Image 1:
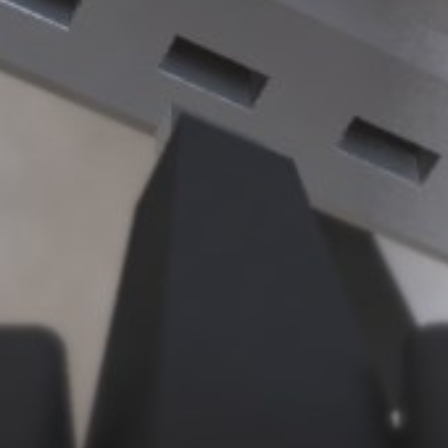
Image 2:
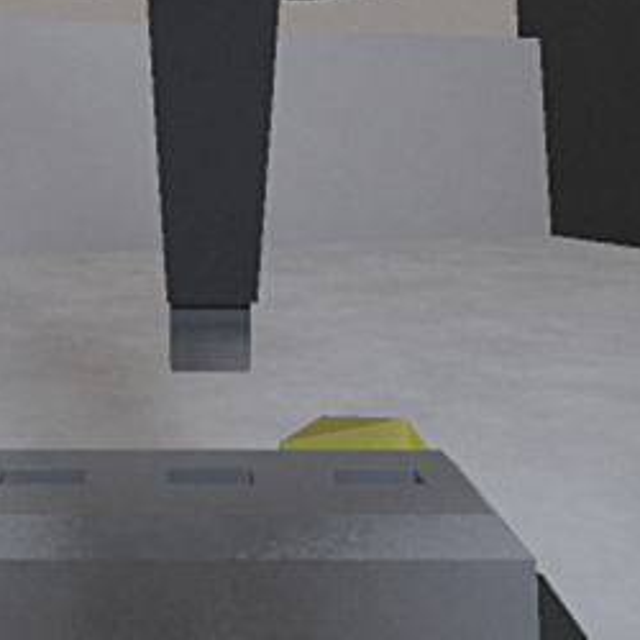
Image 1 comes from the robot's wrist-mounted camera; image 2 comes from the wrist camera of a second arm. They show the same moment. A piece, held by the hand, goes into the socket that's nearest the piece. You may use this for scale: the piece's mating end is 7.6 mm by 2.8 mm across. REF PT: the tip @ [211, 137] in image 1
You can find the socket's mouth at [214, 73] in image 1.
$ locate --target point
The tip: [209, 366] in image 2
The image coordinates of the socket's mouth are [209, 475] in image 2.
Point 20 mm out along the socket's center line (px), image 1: [207, 211]
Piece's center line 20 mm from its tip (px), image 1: [219, 274]
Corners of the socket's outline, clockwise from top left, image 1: [176, 35], [269, 78], [250, 110], [158, 69]
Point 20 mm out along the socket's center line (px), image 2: [208, 259]
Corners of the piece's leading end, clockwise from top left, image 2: [169, 360], [247, 360], [250, 372], [170, 372]
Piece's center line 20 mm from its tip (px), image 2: [209, 158]
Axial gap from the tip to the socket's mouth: 0.010 m
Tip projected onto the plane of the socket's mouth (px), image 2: [209, 475]
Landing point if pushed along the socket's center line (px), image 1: [214, 73]
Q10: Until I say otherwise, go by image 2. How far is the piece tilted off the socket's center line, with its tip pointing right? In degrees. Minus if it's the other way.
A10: 0
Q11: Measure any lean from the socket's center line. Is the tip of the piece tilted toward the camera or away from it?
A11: away
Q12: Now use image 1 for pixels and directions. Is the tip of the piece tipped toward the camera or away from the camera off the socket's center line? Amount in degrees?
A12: 6° away
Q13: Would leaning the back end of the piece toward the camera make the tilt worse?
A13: Yes
